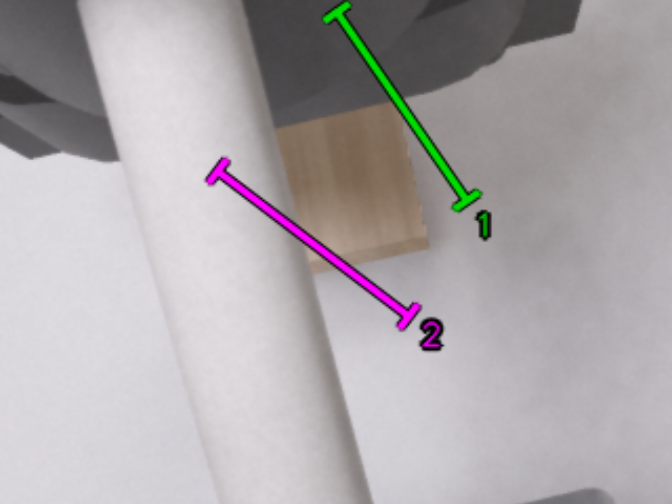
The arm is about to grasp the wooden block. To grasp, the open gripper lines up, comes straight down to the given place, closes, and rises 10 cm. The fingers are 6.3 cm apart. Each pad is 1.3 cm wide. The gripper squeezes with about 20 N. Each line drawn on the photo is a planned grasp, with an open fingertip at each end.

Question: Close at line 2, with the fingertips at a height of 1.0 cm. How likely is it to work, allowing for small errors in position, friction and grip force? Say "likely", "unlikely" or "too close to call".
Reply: unlikely
